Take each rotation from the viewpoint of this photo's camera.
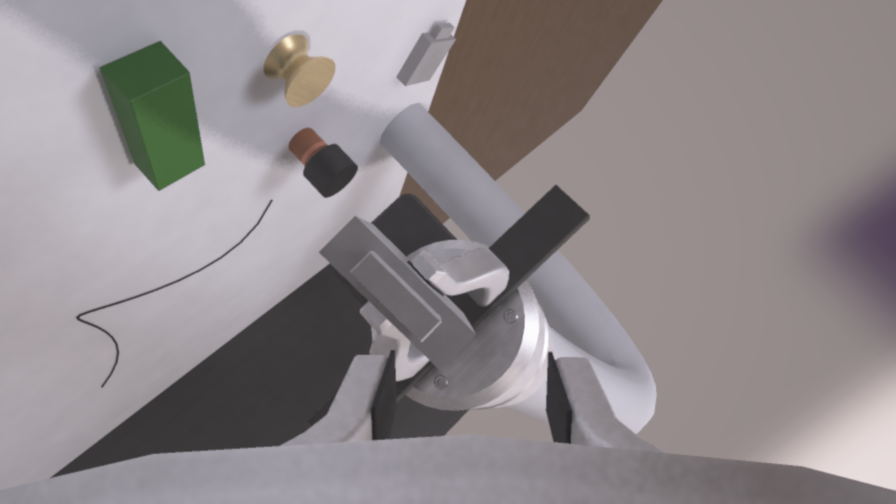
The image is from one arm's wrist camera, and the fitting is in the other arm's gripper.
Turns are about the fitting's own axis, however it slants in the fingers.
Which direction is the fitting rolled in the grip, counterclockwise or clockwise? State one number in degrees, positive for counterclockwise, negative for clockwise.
+2

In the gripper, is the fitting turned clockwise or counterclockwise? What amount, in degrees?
counterclockwise, 2°

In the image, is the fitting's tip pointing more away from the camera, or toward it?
toward
